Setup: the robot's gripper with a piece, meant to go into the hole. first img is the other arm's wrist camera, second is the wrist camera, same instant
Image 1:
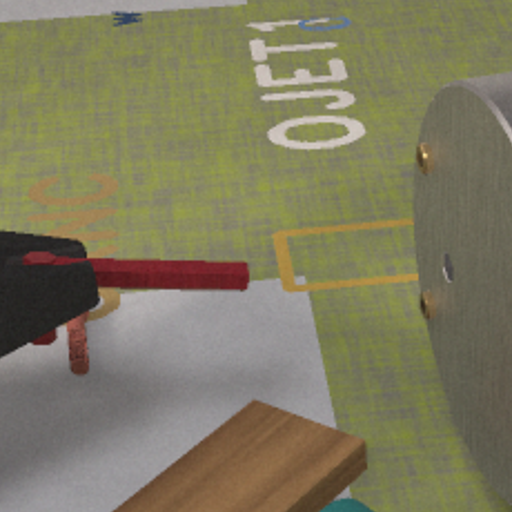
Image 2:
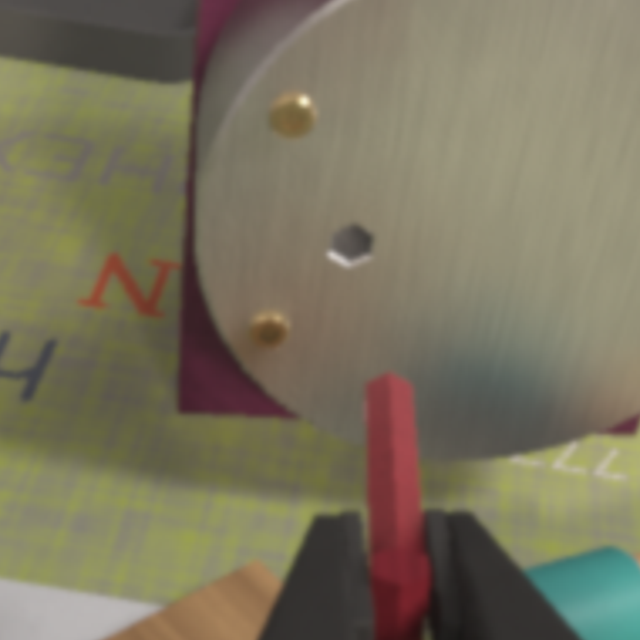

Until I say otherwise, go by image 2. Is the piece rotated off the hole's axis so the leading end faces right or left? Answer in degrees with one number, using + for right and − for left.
3
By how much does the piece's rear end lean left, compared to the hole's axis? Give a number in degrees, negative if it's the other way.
3
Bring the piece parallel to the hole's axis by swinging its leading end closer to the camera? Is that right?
yes
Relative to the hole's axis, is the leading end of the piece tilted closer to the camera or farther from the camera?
farther
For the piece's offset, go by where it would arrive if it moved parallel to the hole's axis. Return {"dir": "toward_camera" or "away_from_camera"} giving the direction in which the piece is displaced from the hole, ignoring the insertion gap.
{"dir": "toward_camera"}
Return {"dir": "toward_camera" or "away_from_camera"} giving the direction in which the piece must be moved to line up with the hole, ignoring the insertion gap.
{"dir": "away_from_camera"}
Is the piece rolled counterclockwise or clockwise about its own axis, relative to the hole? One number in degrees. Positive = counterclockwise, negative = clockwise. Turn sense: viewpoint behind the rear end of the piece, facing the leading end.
5
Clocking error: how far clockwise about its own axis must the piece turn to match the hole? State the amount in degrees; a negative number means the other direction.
5
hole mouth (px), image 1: (447, 267)
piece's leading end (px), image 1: (246, 276)
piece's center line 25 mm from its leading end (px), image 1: (123, 274)
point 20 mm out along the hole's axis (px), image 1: (359, 284)
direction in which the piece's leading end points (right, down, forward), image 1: [0.95, -0.03, 0.30]
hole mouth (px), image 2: (351, 245)
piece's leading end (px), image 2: (387, 393)
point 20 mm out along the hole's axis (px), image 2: (363, 324)
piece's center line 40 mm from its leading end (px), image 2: (397, 586)
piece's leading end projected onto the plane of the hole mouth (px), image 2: (359, 205)
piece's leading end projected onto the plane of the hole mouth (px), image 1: (447, 239)
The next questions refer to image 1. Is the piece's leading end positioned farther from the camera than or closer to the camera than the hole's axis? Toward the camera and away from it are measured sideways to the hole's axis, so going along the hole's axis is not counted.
closer
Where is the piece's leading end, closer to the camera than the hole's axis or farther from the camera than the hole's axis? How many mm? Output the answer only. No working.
closer, 4 mm
